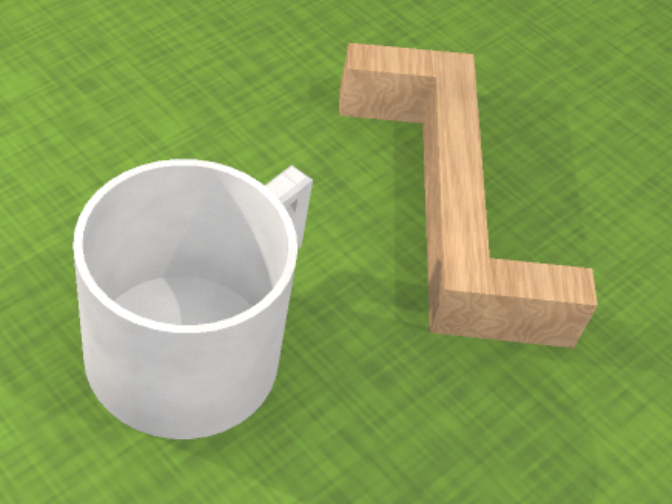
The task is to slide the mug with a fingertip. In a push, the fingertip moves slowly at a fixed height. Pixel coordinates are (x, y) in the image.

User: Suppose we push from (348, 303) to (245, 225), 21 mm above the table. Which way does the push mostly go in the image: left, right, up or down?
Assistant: left

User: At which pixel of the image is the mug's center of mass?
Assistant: (192, 303)

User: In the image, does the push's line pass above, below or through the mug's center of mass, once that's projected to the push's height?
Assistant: Above it

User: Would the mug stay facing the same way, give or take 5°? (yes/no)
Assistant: no
